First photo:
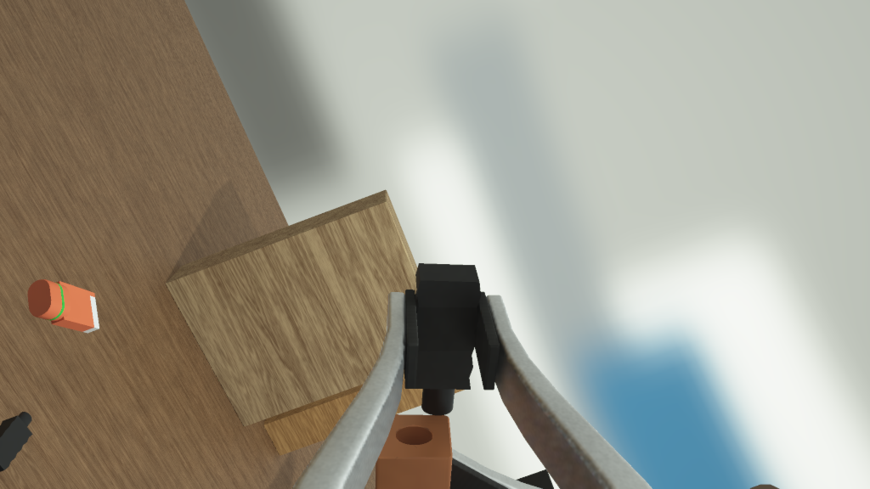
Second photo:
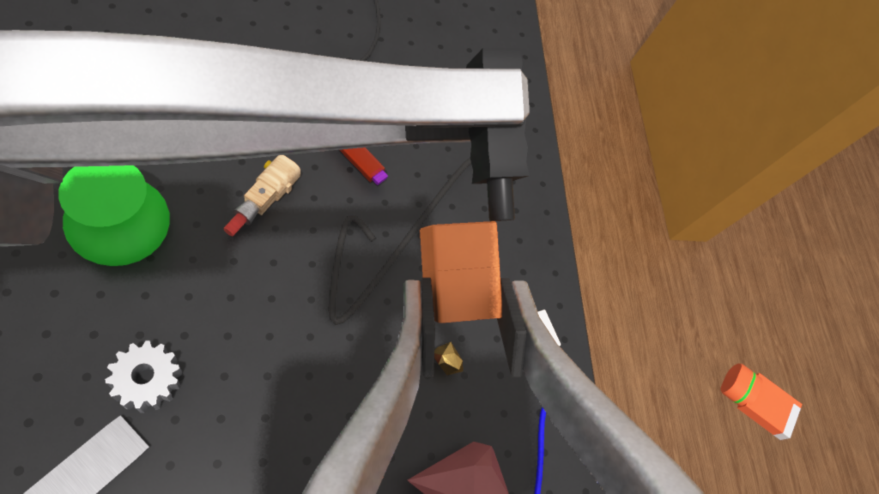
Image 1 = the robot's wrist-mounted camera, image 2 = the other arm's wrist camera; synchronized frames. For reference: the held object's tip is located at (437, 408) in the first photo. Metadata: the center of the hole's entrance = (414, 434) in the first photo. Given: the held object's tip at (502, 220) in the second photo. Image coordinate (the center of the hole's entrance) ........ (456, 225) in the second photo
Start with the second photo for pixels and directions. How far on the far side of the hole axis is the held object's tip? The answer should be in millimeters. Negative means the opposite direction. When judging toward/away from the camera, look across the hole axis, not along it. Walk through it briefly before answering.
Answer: The second photo: tip at (502, 220), hole at (456, 225)
The first photo: tip at (437, 408), hole at (414, 434)
Let g be the gap along the axis, d the offset away from the second photo's camera, and s the offset to the right in the second photo
s ≈ 11.7 mm
In the second photo it looks 0.4 mm out along the axis: 1.0 g - 0.04 d = 0.4
In the first photo it looks 5.9 mm across the axis (right is positive): -0.97 d + 0.24 s = 5.9
Solving: g = 0.3 mm, d = -3.2 mm
=> -3.2
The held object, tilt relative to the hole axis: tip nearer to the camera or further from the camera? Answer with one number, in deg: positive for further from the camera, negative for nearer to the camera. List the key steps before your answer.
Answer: Tip at (502, 220)
30 mm back along its center line: (494, 102)
If it were straight, that would be at (494, 102)
The difference has a component of 0.4 px nearer to the camera
At about 0.92 px/mm, that's 0.4 / 0.92 = 0.4 mm
Its tail end leans asin(0.4 / 30) = 1° that way, so its tip points further from the camera
=> 1
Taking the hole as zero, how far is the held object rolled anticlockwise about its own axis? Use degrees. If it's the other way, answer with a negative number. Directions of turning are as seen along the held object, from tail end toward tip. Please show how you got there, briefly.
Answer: Across its tip, its midline runs from (491, 221) to (512, 219)
Matched to the hole, that would run from (490, 221) to (513, 219)
So it's rolled about 1° anticlockwise
=> 1
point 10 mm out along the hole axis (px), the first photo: (415, 403)
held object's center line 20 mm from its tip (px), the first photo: (442, 346)
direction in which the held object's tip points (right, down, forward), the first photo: [-0.07, 0.91, 0.41]
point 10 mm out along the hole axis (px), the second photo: (454, 186)
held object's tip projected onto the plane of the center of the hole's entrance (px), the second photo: (502, 221)
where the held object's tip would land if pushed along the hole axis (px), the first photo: (437, 409)
